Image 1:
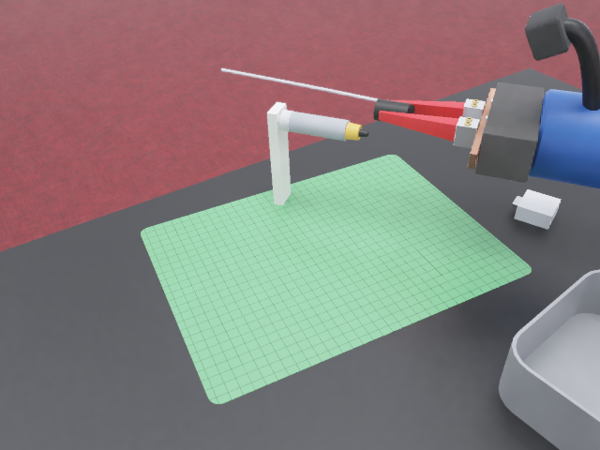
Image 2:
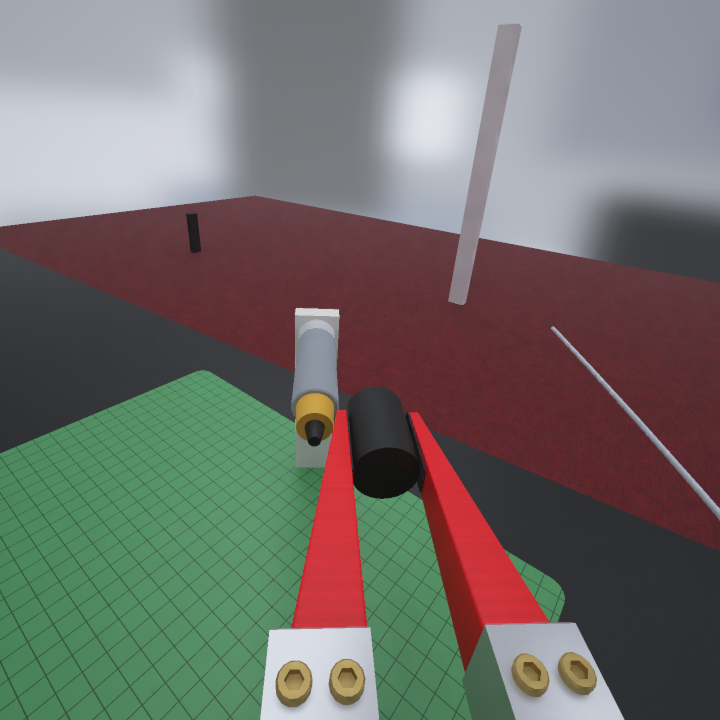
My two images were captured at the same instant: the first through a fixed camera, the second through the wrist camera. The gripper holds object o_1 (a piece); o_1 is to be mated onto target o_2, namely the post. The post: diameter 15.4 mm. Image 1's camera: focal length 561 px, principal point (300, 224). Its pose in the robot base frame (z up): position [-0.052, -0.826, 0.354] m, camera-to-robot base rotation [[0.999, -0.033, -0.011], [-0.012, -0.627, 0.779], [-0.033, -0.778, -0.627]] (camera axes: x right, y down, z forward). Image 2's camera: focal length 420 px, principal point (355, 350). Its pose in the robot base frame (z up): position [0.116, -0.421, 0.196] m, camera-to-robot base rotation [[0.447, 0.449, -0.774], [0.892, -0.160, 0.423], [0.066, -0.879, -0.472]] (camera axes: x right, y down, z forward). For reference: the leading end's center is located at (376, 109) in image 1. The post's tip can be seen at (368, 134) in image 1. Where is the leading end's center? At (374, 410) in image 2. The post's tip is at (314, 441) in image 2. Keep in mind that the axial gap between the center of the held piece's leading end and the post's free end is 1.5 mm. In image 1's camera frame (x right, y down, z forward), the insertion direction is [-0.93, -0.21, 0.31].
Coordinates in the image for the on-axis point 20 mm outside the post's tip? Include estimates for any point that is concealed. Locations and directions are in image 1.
(389, 137)
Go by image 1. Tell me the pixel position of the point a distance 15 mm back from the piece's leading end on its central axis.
(392, 111)
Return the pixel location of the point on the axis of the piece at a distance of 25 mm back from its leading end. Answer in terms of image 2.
(383, 461)
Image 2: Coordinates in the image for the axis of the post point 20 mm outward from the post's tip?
(313, 483)
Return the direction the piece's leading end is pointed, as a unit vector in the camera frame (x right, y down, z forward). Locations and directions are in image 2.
[-0.07, -0.48, 0.88]
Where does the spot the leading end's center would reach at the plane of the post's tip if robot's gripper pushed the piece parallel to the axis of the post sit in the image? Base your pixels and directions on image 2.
(373, 407)
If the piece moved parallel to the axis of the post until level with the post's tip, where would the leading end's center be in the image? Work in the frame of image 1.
(374, 109)
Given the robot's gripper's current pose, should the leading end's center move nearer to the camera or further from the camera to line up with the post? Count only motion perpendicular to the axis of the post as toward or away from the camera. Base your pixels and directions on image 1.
Nearer
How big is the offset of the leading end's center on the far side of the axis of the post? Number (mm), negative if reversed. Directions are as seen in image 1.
10
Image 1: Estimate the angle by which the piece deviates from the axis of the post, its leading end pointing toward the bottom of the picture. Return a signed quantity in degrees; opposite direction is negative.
0
